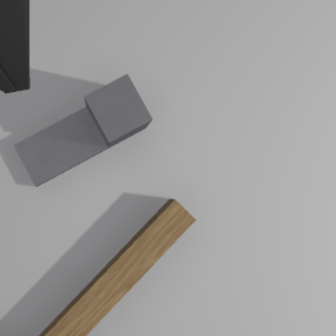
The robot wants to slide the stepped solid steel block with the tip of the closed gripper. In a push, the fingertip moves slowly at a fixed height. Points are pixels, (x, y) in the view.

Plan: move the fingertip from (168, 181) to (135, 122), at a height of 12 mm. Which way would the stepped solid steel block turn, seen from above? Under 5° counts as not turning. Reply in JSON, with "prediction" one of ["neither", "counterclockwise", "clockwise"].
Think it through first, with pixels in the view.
In the view, it goes mostly up.
The center of mass is at (101, 123).
The push's line passes right of the center of mass.
Pushing up, right of the center of mass, turns it counterclockwise.
Answer: {"prediction": "counterclockwise"}
